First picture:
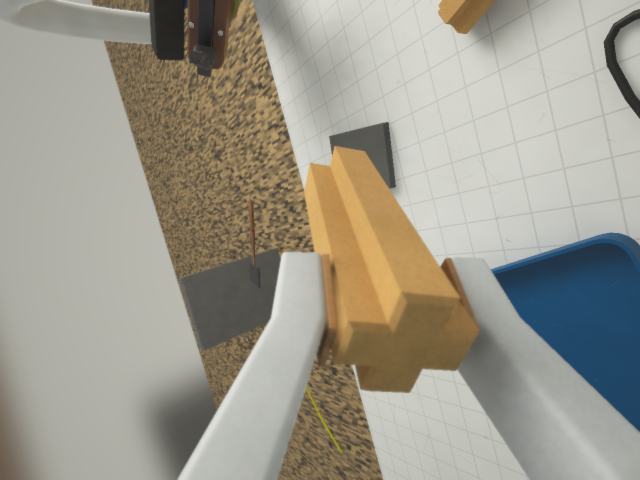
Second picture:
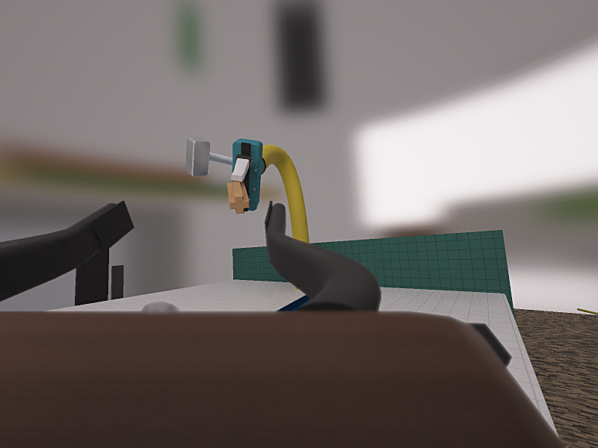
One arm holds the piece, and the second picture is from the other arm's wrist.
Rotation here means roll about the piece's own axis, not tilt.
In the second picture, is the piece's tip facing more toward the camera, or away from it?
toward

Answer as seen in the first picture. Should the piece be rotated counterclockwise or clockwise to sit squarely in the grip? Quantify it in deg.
counterclockwise, 6°

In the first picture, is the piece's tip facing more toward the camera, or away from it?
away
